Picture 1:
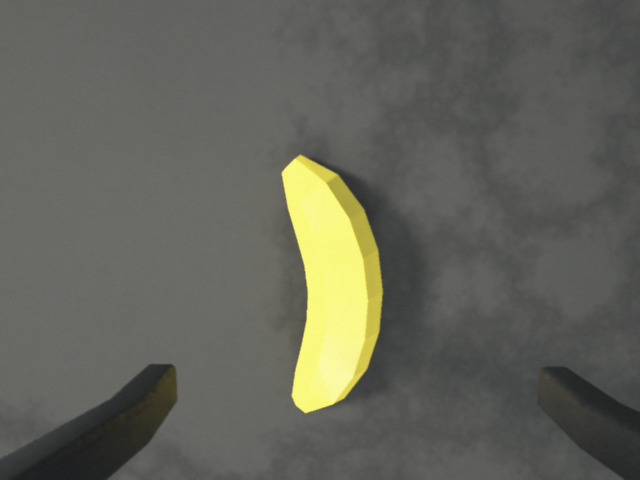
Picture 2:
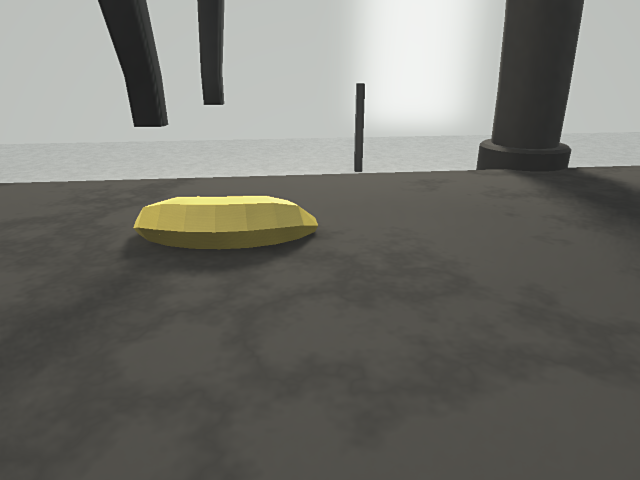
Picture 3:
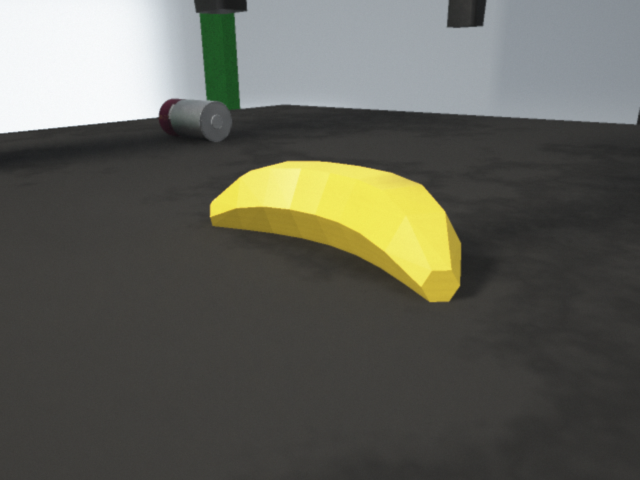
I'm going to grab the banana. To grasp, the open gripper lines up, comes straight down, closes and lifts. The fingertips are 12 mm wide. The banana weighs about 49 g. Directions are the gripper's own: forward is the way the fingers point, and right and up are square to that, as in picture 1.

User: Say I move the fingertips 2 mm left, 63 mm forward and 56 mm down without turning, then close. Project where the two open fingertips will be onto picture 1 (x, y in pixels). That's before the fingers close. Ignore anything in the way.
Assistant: (226, 437) and (454, 439)

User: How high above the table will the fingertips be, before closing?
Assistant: 12 mm

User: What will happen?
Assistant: The fingers miss it, and close on air.

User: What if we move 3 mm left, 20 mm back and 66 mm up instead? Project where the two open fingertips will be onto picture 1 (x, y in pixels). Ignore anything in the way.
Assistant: (119, 132) and (596, 135)

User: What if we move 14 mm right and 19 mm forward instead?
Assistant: (239, 356) and (551, 358)

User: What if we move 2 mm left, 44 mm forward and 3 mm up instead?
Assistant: (208, 323) and (474, 324)

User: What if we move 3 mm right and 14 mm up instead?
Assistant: (187, 337) and (554, 340)

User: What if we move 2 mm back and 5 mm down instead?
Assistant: (175, 405) and (539, 408)

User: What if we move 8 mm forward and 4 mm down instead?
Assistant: (186, 385) and (523, 387)
